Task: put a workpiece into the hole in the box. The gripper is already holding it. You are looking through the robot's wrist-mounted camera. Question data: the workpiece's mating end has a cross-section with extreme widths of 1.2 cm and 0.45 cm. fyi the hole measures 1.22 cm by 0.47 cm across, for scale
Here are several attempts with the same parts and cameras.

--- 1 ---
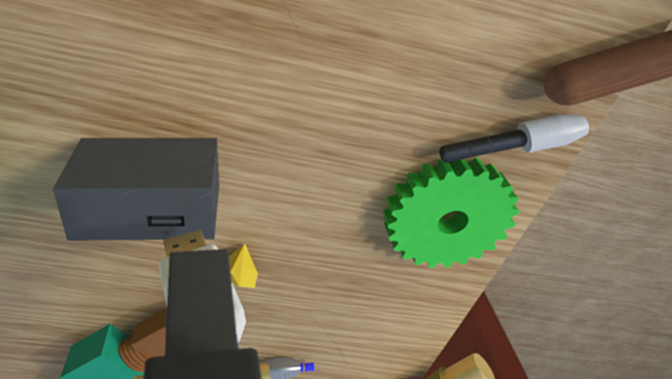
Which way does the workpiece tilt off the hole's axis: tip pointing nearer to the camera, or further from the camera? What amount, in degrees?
further, 17°

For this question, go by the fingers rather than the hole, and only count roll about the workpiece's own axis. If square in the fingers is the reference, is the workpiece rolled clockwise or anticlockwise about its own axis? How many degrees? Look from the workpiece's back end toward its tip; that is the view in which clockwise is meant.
anticlockwise, 7°

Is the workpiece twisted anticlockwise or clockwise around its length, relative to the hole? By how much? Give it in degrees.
anticlockwise, 7°

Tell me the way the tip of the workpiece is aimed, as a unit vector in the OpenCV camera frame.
[-0.32, -0.32, 0.89]

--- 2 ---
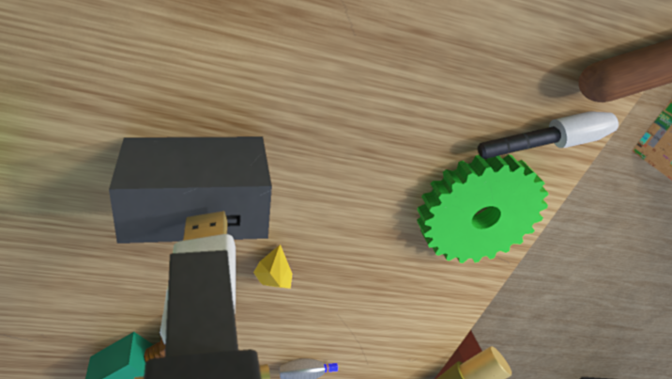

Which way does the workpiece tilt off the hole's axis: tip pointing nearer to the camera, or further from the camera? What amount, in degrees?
further, 1°

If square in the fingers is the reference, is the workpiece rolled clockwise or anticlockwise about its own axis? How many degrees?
anticlockwise, 12°

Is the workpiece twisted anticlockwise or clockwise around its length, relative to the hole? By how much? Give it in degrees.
anticlockwise, 12°

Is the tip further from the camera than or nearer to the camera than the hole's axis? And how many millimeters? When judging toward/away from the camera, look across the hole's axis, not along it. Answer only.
nearer, 4.1 mm

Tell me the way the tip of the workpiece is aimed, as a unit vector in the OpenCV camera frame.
[-0.06, -0.52, 0.85]

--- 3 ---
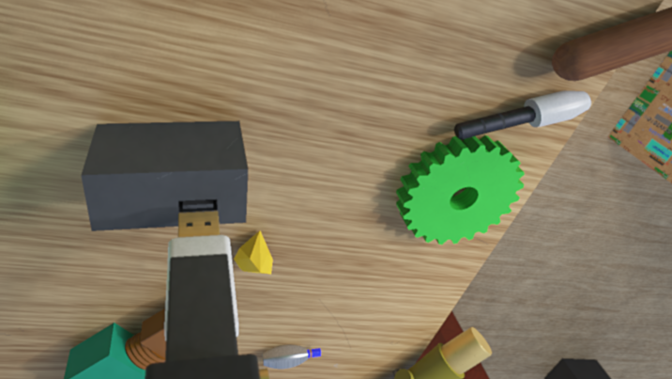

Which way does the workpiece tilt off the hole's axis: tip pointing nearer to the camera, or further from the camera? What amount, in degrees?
0°

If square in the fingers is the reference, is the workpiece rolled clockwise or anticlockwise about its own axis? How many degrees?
0°

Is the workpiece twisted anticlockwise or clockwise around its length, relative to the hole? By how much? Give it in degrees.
0°

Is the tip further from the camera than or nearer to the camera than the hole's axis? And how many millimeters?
0.0 mm

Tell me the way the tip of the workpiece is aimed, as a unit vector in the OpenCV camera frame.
[-0.15, -0.54, 0.83]

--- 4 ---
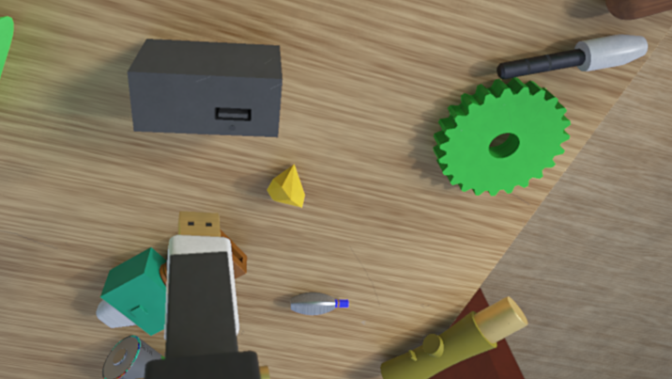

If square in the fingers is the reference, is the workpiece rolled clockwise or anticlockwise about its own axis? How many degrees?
clockwise, 8°

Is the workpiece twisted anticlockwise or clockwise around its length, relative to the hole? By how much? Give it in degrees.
clockwise, 8°

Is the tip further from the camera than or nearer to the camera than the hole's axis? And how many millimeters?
further, 22.4 mm

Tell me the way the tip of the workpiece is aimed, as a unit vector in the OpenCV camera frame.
[-0.15, -0.54, 0.83]
